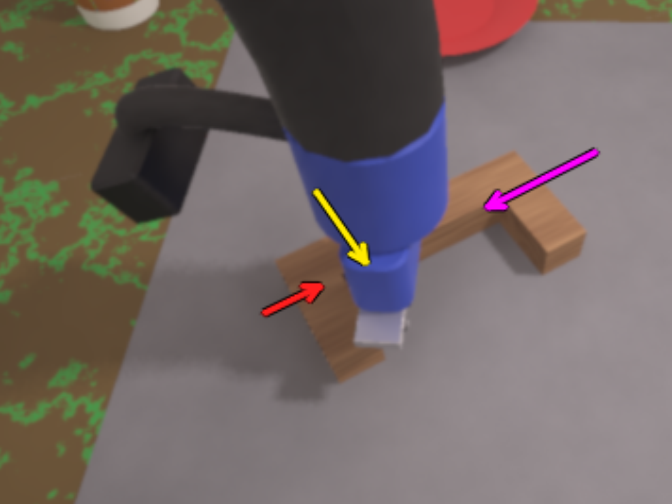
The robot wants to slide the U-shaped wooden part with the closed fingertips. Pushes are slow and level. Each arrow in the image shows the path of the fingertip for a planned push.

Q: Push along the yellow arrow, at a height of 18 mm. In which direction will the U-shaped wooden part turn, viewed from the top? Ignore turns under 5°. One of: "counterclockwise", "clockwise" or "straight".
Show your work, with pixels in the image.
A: The push goes from (316, 192) to (365, 261).
In the image, it goes mostly down.
The center of mass is at (425, 246). Projected to the push's height, it's at (425, 241).
The push's line passes left of the center of mass.
Pushing down, left of the center of mass, turns it counterclockwise.
Answer: counterclockwise
